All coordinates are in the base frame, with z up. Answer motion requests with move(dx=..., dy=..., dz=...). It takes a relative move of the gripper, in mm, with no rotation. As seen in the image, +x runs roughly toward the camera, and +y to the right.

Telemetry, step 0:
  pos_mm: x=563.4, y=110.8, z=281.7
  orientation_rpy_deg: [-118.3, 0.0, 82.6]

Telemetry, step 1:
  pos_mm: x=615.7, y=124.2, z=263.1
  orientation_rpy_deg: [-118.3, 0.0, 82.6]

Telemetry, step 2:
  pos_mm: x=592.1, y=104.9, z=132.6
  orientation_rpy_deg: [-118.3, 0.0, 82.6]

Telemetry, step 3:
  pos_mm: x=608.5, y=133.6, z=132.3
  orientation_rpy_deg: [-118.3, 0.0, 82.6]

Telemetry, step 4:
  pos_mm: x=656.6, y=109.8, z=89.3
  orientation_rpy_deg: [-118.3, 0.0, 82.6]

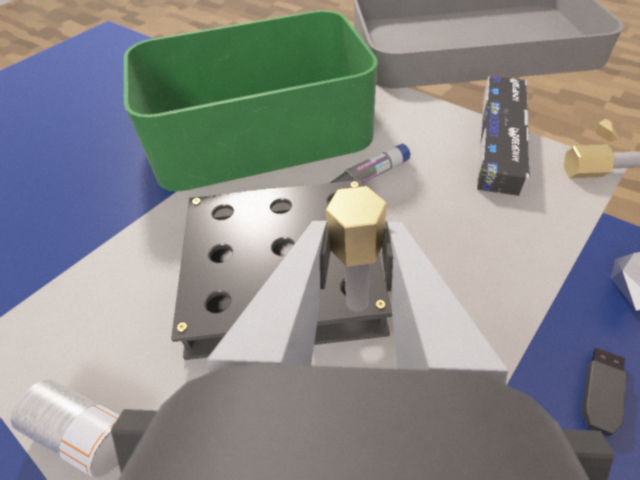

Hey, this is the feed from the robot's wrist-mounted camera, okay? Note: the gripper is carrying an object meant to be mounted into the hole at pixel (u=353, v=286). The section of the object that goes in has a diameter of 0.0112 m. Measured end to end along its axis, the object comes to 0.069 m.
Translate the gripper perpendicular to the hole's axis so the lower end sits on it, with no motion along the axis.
move(dx=-17.8, dy=-0.1, dz=0.0)

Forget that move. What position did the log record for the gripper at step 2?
x=592.1, y=104.9, z=132.6
